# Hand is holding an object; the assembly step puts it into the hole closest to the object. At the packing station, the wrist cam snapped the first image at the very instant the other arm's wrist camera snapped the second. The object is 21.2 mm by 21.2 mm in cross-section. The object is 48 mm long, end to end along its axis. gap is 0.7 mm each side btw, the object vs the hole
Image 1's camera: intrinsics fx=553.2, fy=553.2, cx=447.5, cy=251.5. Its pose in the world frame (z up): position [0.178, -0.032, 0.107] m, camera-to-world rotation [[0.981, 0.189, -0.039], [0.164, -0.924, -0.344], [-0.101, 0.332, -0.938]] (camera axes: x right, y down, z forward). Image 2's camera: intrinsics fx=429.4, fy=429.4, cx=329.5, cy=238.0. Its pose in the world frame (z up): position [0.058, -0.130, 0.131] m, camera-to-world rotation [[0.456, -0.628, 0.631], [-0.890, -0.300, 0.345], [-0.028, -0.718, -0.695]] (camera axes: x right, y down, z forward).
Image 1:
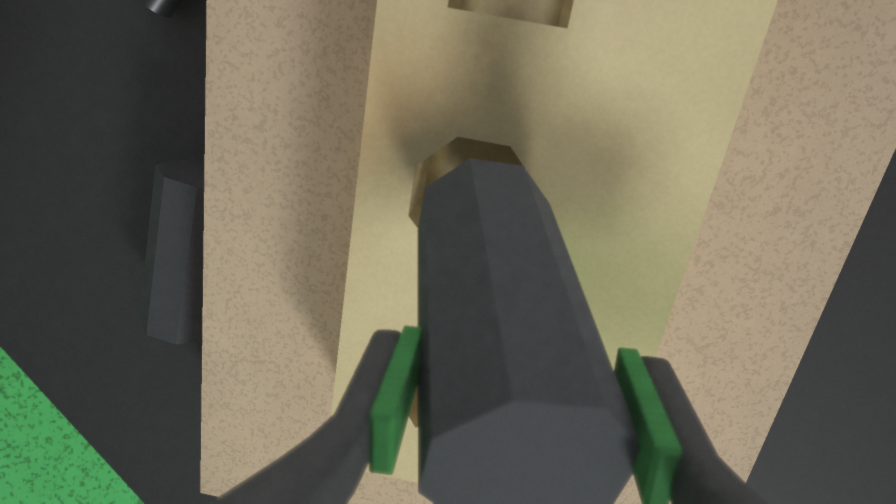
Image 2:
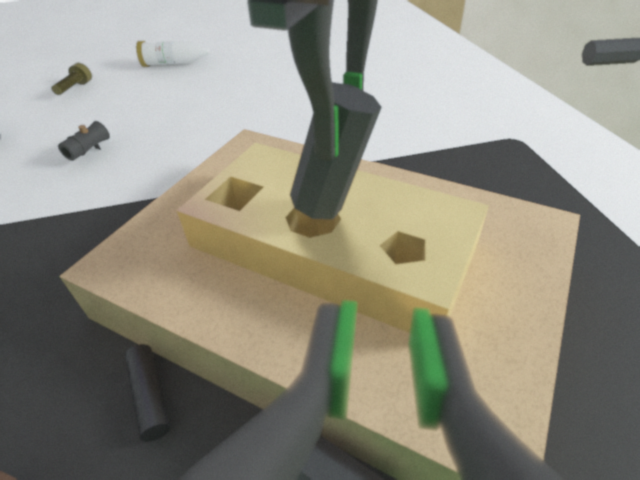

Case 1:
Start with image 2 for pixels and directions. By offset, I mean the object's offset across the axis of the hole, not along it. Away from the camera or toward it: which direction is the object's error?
Away from the camera.
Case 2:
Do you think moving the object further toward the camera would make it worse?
No
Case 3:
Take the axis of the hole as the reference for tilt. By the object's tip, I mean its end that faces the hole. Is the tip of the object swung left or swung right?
It's swung left.
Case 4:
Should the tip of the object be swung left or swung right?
It should be swung right.
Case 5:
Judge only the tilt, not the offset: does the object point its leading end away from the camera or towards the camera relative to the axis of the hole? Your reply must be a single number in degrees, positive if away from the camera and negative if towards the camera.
-2
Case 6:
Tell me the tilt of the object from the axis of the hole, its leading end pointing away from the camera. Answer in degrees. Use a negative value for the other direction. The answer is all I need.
-2
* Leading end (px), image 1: [482, 218]
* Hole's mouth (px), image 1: [472, 202]
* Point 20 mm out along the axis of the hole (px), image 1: [464, 236]
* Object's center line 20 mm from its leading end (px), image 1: [496, 294]
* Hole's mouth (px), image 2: [313, 218]
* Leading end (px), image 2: [315, 202]
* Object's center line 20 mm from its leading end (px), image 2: [329, 162]
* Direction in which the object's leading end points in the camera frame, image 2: [-0.28, 0.72, 0.63]
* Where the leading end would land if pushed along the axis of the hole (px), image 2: [316, 215]
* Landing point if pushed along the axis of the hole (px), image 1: [484, 207]
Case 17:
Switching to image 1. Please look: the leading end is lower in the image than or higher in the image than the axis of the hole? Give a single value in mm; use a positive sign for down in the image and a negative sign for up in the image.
+0.8
